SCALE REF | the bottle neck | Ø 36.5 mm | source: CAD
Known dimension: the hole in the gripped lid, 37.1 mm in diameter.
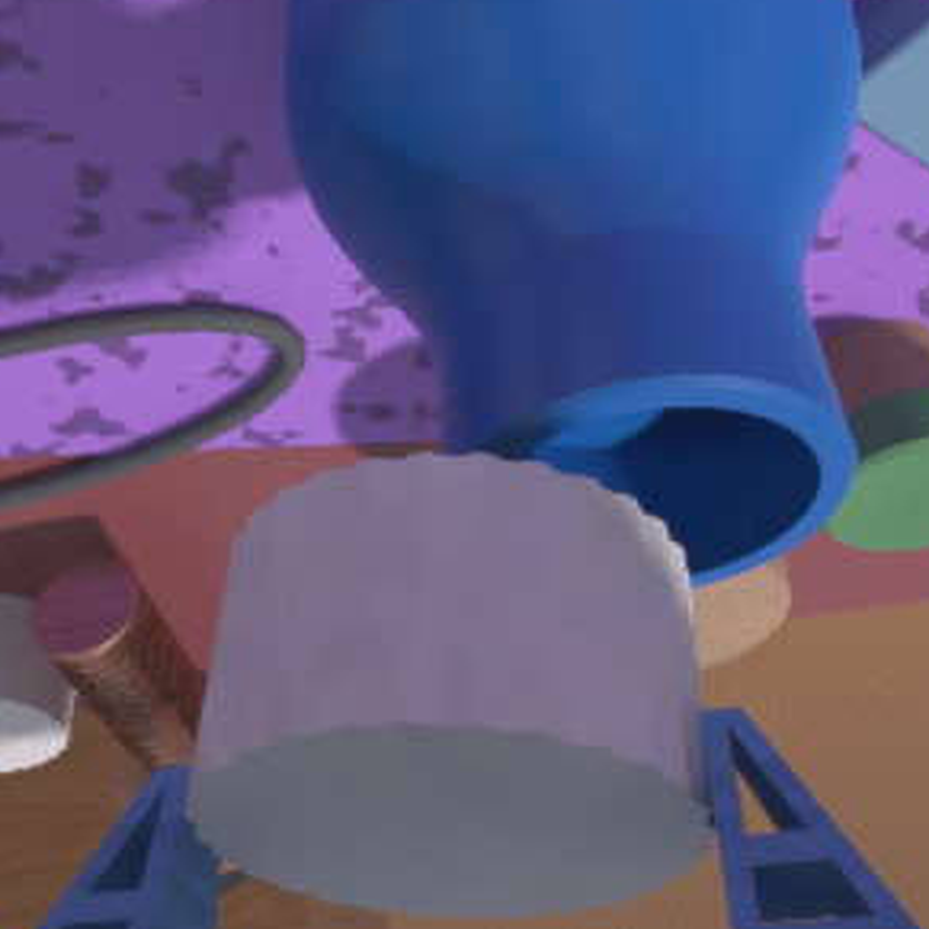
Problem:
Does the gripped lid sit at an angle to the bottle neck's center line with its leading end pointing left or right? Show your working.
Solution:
Leading end at (458, 583)
20 mm back along its center line: (449, 818)
If it were straight, that would be at (476, 821)
The difference has a component of 26.3 px left
At about 12.7 px/mm, that's 26.3 / 12.7 = 2.1 mm
Its rear end leans asin(2.1 / 20) = 6° that way, so its leading end points right
Answer: Right

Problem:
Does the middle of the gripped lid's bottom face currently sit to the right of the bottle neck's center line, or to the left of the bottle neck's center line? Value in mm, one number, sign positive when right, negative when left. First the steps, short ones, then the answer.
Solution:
Leading end at (458, 583), bottle neck at (651, 504)
Gap along the axis ≈ 3.0 mm
Pushed straight on, it lands at (456, 552)
Its miss has a component of 200.7 px left
Scale that way ≈ 11.1 px/mm
Offset = 200.7 / 11.1 = 18.1 mm
Answer: -18.1

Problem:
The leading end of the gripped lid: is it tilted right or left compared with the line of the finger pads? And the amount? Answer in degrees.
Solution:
3° right

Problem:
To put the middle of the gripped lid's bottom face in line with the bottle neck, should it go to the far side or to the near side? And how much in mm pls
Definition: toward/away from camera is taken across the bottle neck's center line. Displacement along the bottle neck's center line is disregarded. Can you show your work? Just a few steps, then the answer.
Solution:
Leading end at (458, 583), bottle neck at (651, 504)
Gap along the axis ≈ 3.0 mm
Pushed straight on, it lands at (456, 552)
Its miss has a component of 23.7 px to the far side
Scale that way ≈ 5.56 px/mm
Offset = 23.7 / 5.56 = 4.3 mm
Answer: 4.3 mm to the near side

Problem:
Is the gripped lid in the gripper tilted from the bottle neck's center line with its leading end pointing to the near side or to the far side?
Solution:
Far side

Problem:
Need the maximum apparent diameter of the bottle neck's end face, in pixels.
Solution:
399

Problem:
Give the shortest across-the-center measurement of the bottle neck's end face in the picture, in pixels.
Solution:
202

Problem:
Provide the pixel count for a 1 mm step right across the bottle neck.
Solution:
11.3

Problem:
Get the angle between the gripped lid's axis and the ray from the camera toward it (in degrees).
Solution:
61
